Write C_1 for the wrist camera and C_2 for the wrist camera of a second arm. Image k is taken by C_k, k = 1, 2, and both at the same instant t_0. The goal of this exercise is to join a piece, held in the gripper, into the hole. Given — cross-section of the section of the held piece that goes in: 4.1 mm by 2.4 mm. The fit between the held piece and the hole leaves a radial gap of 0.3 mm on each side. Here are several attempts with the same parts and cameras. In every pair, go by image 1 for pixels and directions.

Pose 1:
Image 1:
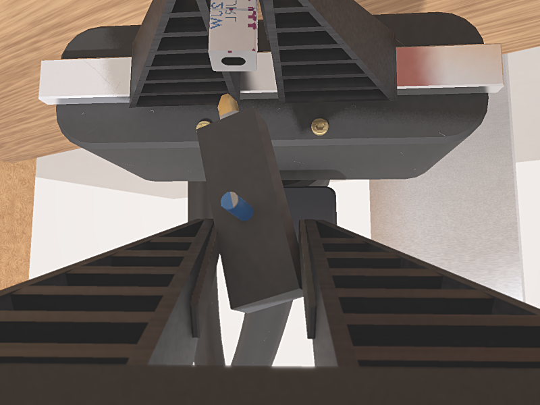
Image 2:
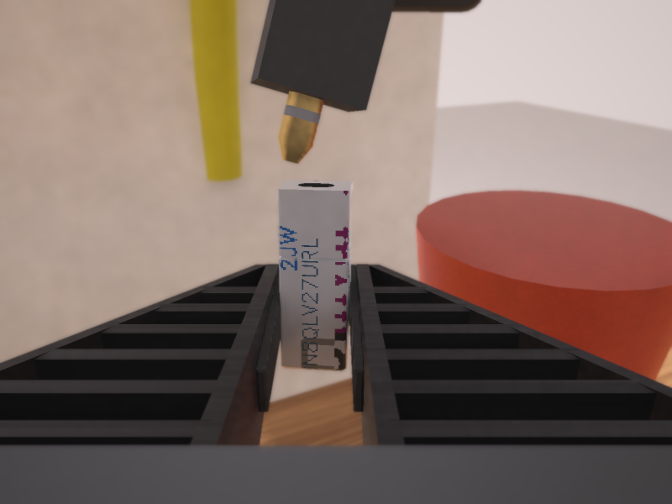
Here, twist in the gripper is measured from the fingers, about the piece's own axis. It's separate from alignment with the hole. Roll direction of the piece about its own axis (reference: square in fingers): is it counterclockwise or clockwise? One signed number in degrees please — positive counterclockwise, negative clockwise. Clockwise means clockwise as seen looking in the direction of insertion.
20
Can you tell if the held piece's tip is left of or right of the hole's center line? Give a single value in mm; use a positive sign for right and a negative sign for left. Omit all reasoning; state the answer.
-1.4
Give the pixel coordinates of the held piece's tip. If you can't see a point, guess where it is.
(225, 96)
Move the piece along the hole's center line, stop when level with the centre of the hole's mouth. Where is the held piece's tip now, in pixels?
(225, 79)

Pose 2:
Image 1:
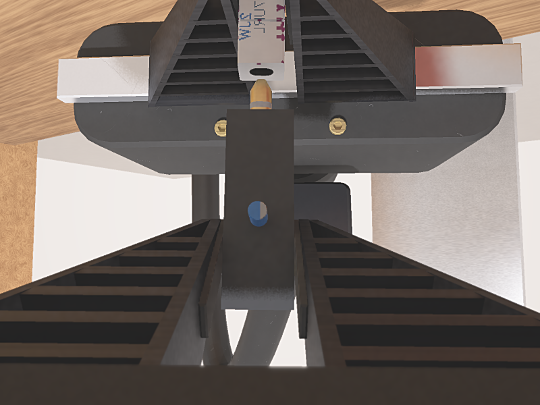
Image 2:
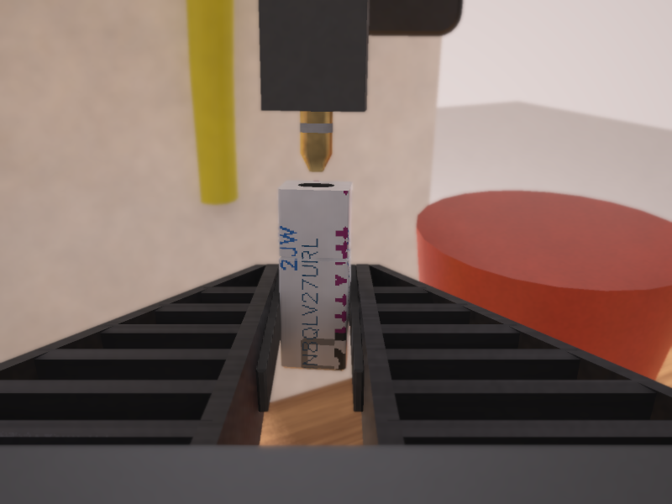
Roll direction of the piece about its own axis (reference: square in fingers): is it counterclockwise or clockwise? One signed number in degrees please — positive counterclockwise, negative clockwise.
0
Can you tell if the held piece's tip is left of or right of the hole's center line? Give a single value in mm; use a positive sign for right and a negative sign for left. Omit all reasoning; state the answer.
0.0
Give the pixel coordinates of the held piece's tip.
(261, 80)
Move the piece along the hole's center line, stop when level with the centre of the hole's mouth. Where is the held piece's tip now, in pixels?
(261, 72)

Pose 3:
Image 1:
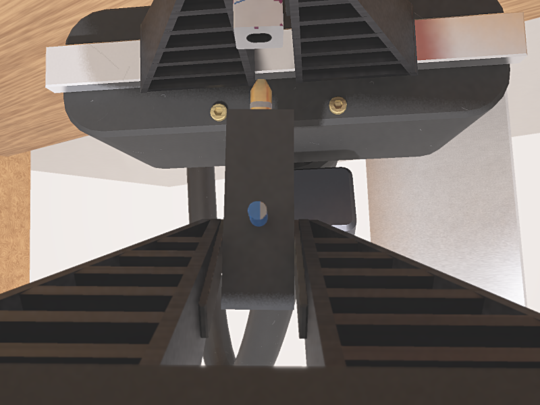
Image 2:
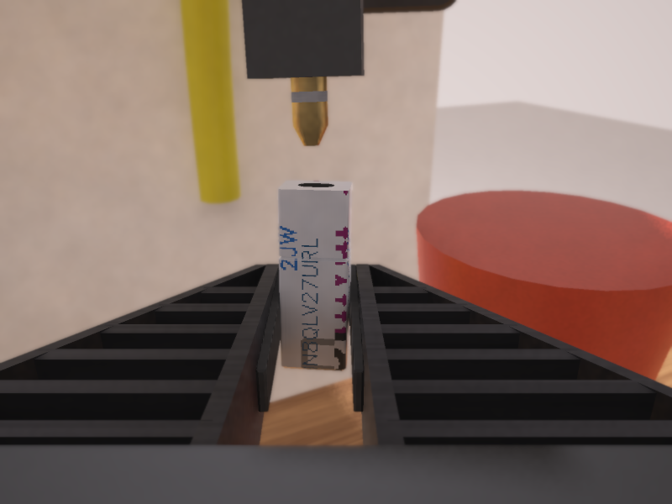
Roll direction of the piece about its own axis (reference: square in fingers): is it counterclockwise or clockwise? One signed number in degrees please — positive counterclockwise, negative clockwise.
0
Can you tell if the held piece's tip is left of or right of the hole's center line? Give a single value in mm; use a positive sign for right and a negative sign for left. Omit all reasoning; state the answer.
0.2
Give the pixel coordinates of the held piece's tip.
(261, 80)
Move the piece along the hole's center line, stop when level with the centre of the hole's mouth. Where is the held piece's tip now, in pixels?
(260, 54)

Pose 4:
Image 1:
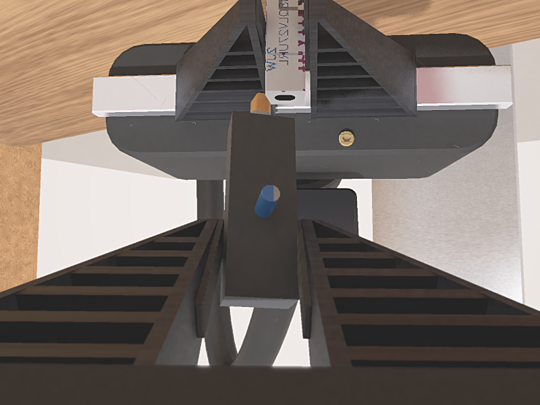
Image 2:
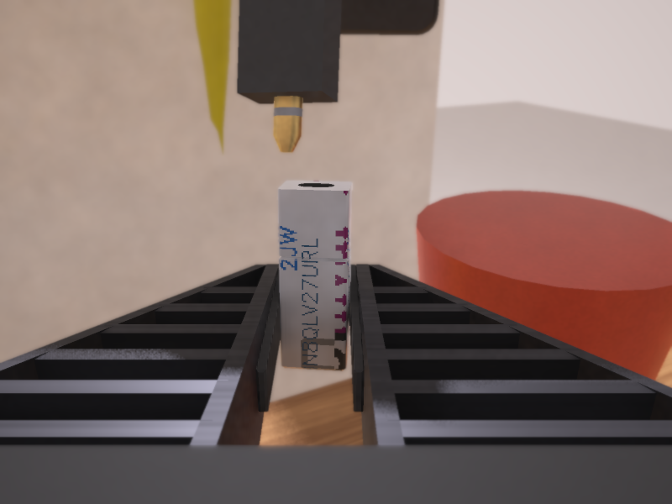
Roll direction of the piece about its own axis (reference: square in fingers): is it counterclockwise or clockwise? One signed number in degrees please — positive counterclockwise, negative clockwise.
-12
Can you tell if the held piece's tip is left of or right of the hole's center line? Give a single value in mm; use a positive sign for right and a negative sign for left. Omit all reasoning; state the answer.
-5.1
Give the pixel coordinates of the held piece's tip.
(260, 94)
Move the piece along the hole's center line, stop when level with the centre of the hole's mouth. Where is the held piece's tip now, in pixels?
(261, 80)

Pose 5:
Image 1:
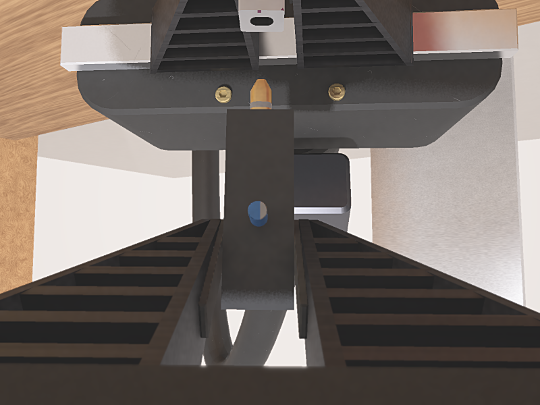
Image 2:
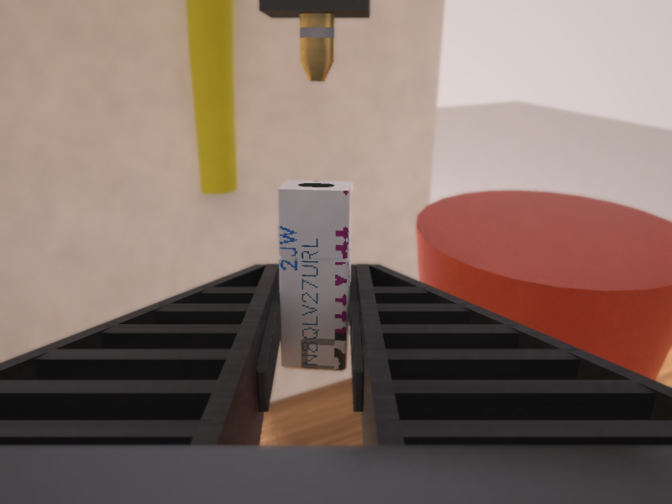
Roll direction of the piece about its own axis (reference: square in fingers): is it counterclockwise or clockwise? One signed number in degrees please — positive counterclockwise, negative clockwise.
0
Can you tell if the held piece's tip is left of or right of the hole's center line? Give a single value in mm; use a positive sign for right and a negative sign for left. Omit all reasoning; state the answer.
0.1
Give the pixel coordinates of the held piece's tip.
(261, 80)
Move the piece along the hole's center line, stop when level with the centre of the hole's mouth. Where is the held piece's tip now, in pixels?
(262, 21)
